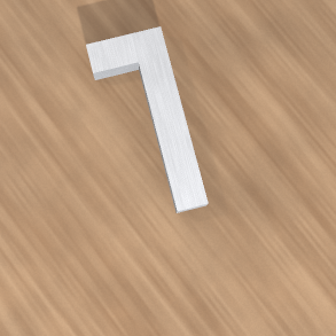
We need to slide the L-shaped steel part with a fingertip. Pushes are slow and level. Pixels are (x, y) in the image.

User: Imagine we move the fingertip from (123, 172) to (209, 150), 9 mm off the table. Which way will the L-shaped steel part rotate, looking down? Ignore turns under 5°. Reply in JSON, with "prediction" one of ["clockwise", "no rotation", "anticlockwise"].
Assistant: {"prediction": "anticlockwise"}
